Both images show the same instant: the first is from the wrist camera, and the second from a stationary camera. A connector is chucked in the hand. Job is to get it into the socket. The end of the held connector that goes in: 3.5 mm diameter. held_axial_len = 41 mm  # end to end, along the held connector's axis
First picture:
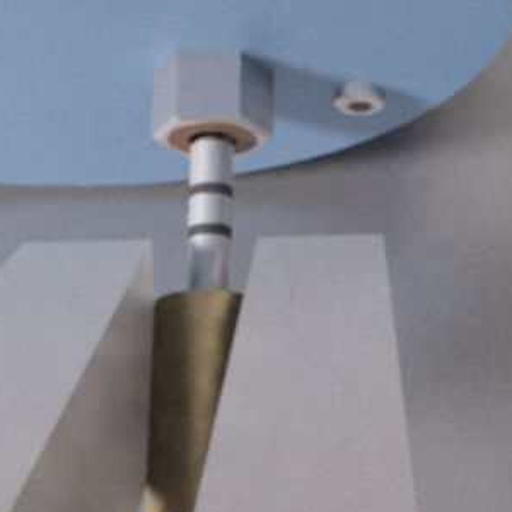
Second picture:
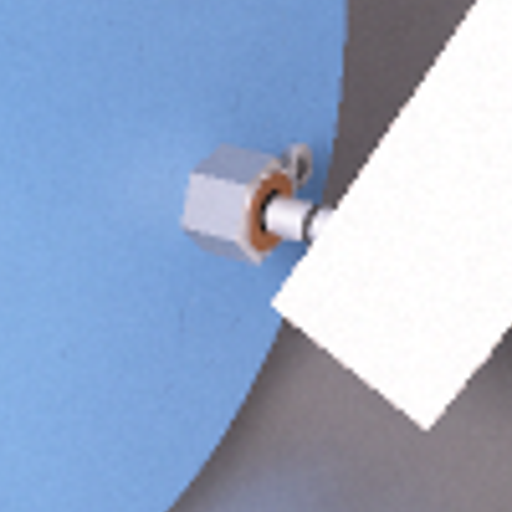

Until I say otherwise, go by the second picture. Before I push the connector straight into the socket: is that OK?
Yes. It's lined up and straight, so guide it straight in.
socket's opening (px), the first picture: [212, 139]
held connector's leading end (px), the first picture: [213, 142]
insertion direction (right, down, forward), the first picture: [-0.05, -0.93, 0.37]
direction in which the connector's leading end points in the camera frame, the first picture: [-0.04, -0.93, 0.37]
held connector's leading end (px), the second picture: [271, 213]
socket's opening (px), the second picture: [270, 211]
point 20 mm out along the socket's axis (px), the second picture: [464, 260]
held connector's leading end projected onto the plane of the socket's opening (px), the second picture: [270, 212]
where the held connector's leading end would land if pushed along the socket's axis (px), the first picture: [213, 140]
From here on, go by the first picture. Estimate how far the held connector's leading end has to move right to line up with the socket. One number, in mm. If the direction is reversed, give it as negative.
0.0
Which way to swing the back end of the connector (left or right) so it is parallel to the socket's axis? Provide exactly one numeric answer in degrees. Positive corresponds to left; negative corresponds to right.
0
